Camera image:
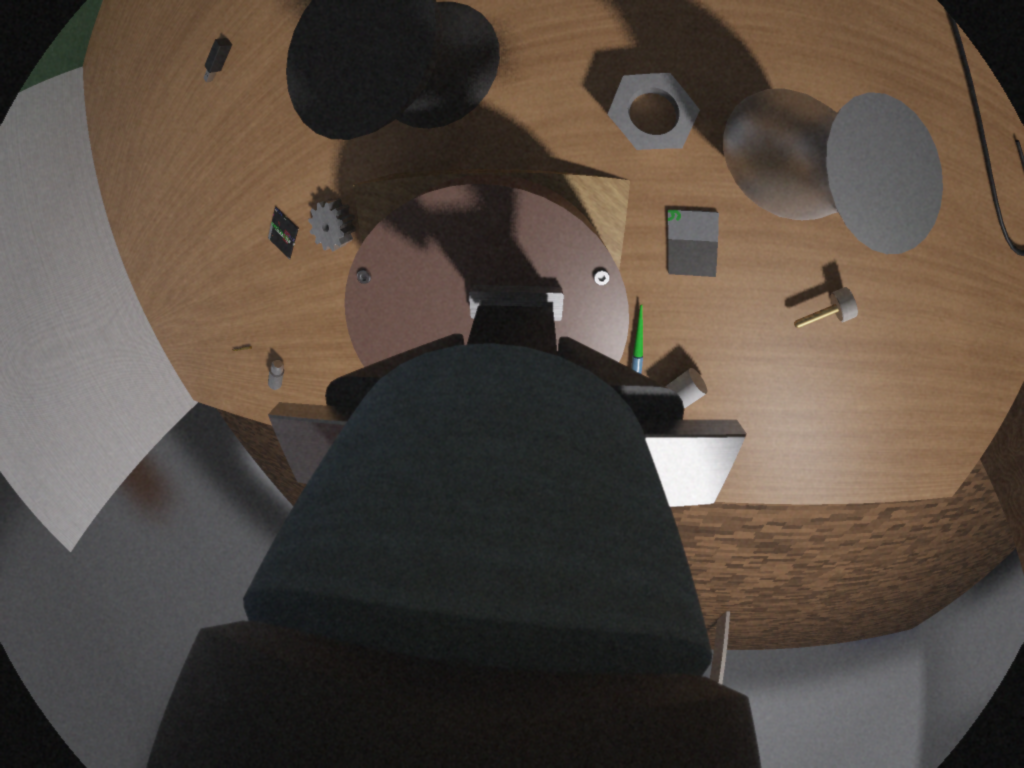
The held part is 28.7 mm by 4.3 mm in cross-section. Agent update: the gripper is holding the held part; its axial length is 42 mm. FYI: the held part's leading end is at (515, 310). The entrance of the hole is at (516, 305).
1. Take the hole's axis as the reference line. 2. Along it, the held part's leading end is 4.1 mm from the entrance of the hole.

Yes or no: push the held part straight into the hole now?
Yes. It's lined up and straight, so slide it straight in.
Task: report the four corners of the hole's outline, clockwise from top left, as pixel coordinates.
(478, 299), (553, 301), (552, 312), (479, 310)
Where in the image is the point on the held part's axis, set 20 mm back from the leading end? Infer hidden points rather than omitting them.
(512, 338)
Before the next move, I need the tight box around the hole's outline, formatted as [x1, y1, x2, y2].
[478, 299, 553, 312]
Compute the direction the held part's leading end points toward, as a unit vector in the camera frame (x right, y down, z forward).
[0.05, -0.64, 0.77]
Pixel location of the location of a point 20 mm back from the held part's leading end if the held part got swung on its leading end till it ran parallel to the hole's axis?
(512, 338)
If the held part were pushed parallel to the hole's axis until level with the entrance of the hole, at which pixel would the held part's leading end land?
(515, 305)
